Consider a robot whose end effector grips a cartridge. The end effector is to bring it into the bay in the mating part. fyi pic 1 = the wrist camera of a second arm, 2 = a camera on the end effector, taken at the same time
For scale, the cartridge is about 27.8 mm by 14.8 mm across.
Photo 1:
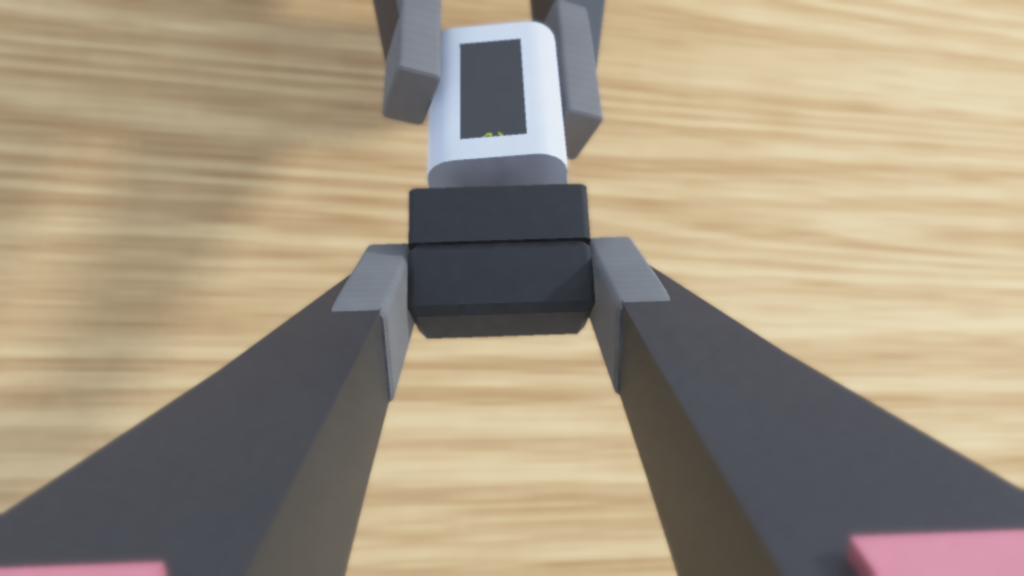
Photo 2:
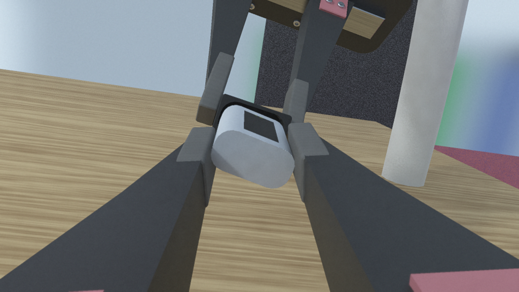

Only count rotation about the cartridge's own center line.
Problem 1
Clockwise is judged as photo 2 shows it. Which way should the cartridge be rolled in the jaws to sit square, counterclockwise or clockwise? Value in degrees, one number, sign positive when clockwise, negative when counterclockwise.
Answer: -25
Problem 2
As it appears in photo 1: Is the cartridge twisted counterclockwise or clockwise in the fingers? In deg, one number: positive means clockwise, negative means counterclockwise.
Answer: -25
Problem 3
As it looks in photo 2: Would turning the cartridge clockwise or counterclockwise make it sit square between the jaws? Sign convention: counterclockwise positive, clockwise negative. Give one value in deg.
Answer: 25
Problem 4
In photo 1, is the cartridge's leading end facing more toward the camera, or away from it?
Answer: toward
